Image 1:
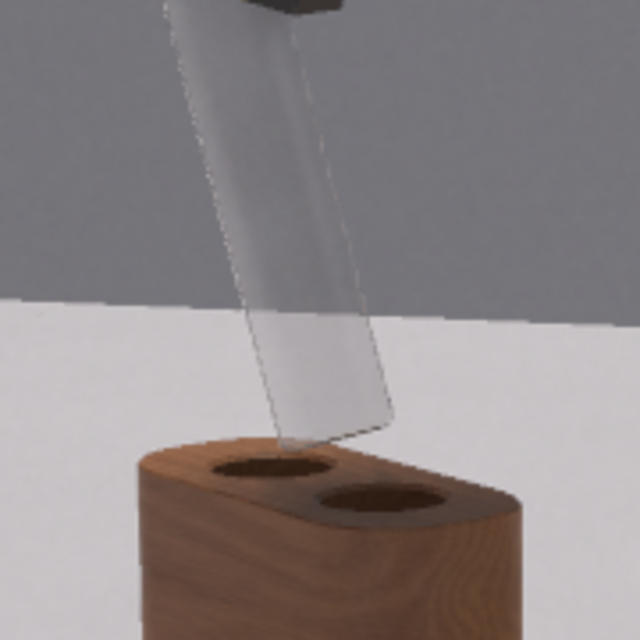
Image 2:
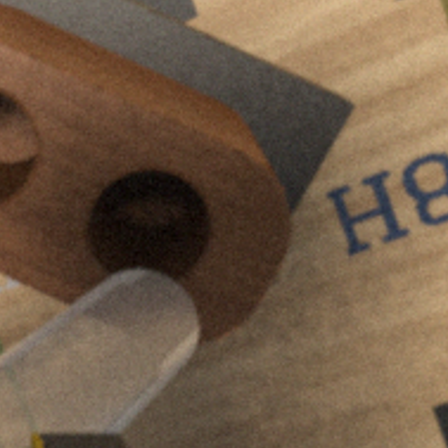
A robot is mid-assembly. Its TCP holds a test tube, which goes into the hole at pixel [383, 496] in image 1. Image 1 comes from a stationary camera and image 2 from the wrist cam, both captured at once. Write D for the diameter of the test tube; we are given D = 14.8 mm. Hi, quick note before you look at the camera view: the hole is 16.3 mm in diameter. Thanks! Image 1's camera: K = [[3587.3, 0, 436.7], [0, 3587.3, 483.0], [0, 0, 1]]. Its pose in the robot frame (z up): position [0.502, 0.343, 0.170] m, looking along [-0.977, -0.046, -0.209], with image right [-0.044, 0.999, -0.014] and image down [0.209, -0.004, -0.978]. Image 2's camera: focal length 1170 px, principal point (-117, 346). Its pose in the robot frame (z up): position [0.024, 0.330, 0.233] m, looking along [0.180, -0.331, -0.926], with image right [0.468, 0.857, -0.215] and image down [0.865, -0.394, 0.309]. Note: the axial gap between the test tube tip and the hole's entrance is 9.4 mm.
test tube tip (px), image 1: (339, 438)
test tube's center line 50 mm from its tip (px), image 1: (236, 48)
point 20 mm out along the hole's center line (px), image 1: (380, 342)
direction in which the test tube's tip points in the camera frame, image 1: [0.25, 0.97, 0.06]
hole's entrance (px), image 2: (148, 230)
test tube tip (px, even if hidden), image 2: (144, 322)
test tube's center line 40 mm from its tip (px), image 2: (28, 424)
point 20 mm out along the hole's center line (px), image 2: (147, 266)
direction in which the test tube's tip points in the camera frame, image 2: [0.48, -0.28, 0.83]
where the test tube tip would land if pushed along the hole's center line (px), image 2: (144, 303)
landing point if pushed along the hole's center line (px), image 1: (340, 512)
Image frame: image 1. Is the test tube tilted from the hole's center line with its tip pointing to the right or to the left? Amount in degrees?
right, 13.7 degrees
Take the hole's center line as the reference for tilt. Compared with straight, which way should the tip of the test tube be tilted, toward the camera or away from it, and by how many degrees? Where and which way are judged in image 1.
Away from the camera, 9.0°
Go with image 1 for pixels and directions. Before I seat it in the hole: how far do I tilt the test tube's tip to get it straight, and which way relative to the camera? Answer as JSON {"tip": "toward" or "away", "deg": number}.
{"tip": "away", "deg": 9.0}
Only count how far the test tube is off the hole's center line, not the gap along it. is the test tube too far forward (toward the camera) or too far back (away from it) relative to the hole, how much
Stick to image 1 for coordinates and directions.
too far forward, 8.8 mm
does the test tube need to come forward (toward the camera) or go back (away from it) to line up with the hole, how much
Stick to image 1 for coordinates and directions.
back, 8.8 mm
